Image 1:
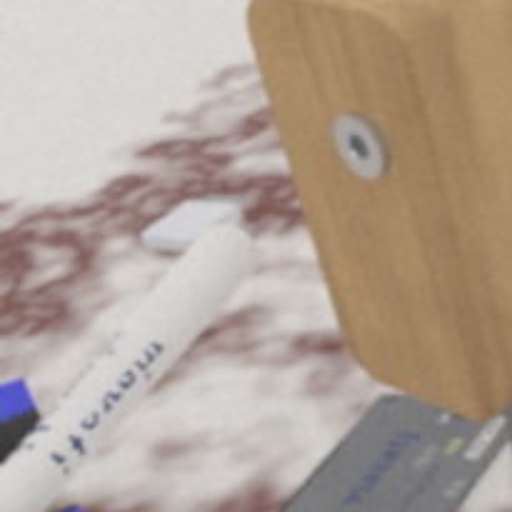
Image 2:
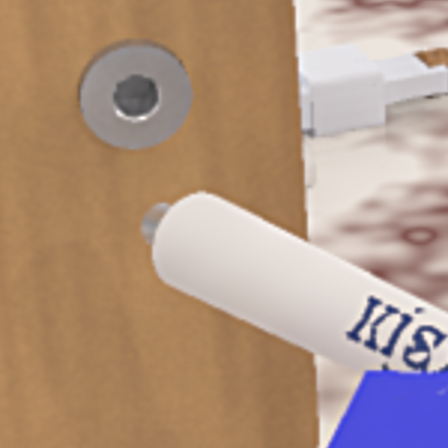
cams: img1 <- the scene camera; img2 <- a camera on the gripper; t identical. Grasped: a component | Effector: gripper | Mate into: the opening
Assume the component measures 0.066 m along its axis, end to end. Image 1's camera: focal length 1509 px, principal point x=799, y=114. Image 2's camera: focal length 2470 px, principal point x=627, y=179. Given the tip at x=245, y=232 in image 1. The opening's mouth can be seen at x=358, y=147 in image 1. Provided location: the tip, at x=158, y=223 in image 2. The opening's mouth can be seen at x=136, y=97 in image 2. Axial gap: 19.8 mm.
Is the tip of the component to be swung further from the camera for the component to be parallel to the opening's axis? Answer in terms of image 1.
No
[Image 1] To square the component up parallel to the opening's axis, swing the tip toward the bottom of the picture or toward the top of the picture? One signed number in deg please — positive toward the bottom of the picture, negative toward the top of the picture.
13
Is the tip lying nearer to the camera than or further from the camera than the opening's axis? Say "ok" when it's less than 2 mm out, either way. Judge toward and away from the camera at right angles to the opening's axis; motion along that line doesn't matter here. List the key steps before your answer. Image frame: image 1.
Image 1: tip at x=245, y=232, opening at x=358, y=147
Image 2: tip at x=158, y=223, opening at x=136, y=97
Let g be the gap along the axis, d the offset away from image 1's camera, and s the offset downward in image 1
s ≈ 2.6 mm
In image 1 it looks 18.4 mm out along the axis: 0.86 g + 0.51 d = 18.4
In image 2 it looks -2.1 mm across the axis (right is positive): -0.98 d + 0.22 s = -2.1
Solving: g = 19.8 mm, d = 2.7 mm
Answer: Further
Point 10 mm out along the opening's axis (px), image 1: x=301, y=178
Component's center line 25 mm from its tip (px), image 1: x=153, y=338
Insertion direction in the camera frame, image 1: [0.57, -0.42, 0.71]
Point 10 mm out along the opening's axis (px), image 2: x=152, y=139
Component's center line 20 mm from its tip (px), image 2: x=311, y=298
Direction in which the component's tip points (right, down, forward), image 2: [-0.73, -0.29, 0.63]
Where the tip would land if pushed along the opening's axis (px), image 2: x=126, y=135
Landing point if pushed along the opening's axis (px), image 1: x=358, y=168
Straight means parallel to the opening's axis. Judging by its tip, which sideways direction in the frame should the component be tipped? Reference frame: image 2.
Right
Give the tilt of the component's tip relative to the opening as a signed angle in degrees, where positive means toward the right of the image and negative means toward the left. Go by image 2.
-27°
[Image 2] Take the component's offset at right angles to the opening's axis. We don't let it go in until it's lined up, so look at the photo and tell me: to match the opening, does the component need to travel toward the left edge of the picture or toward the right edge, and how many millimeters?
Toward the right edge, 2.0 mm
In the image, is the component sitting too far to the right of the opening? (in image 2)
No
